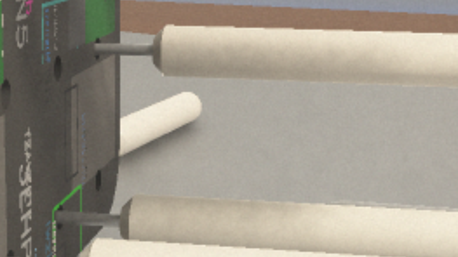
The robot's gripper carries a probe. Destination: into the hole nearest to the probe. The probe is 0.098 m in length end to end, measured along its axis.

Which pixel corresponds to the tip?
(325, 204)
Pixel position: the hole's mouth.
(98, 180)
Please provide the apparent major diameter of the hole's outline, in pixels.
22
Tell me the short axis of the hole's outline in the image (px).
6
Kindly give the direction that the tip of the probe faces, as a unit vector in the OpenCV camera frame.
[-0.98, -0.06, 0.19]
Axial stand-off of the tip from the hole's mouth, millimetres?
43.0 mm
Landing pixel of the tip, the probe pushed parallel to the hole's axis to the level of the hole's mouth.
(99, 191)
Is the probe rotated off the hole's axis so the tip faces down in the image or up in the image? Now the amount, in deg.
Unclear from this view: probably between 19.0 degrees up and 19.0 degrees down. I'd look again from closer, or from another side.
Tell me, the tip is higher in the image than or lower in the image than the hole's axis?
lower
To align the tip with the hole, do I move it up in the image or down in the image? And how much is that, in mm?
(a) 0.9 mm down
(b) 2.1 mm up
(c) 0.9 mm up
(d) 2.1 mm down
b
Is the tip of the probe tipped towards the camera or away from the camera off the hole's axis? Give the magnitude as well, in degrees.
Hard to tell from this view: probably between 32.0 degrees towards and 6.0 degrees away. I'd look again from closer, or from another side.
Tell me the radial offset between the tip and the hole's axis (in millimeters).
2.4
